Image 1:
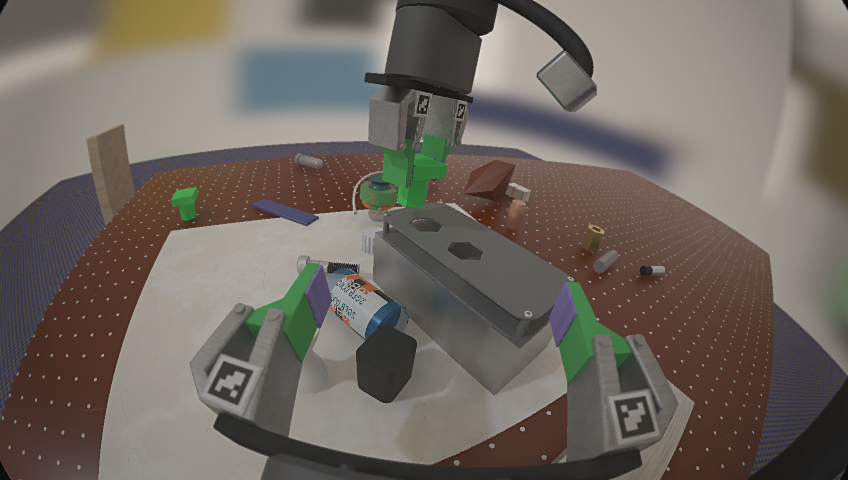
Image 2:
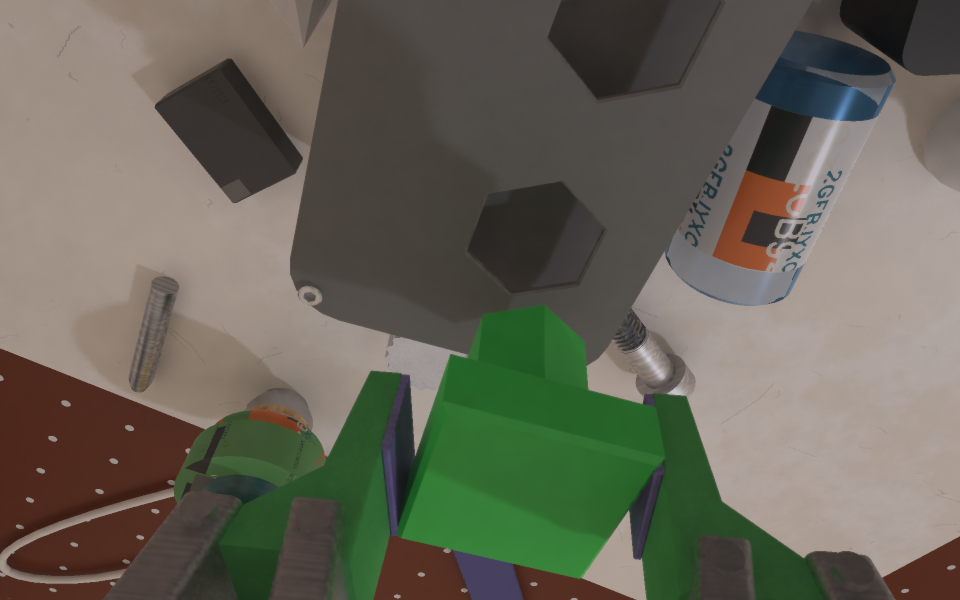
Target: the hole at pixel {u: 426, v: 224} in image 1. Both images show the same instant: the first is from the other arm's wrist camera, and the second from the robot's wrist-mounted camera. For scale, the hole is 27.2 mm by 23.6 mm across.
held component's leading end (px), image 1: [410, 204]
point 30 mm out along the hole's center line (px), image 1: [431, 188]
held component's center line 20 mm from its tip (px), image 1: [414, 180]
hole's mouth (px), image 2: [534, 242]
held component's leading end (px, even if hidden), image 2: [524, 346]
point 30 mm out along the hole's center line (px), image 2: [540, 343]
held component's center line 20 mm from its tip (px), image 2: [522, 421]
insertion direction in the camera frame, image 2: [0.03, -0.60, 0.80]
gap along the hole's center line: 11 mm
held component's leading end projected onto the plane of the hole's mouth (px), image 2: [524, 311]
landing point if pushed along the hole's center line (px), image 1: [409, 216]
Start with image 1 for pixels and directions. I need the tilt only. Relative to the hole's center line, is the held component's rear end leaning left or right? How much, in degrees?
2° right
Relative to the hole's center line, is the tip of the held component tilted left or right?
left
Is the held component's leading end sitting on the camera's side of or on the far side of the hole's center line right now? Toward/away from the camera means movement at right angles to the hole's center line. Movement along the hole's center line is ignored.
far side
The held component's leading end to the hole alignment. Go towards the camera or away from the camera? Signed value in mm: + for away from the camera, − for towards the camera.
-10
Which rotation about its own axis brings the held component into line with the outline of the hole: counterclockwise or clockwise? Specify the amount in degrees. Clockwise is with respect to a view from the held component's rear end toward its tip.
2° clockwise
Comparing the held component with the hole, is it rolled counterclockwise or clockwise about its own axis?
counterclockwise
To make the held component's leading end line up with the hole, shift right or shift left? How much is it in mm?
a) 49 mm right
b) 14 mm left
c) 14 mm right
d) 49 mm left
c
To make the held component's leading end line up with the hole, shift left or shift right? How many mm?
14 mm right
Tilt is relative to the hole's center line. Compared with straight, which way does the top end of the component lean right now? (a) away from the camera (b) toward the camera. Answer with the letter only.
a
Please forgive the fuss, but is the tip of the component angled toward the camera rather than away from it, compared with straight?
Yes
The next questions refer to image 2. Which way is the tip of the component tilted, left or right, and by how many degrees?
Right, 2 degrees
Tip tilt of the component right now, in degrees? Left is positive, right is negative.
-2°
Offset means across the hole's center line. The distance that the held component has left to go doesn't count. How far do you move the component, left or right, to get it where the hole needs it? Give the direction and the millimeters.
3 mm right
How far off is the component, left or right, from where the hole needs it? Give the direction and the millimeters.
3 mm left
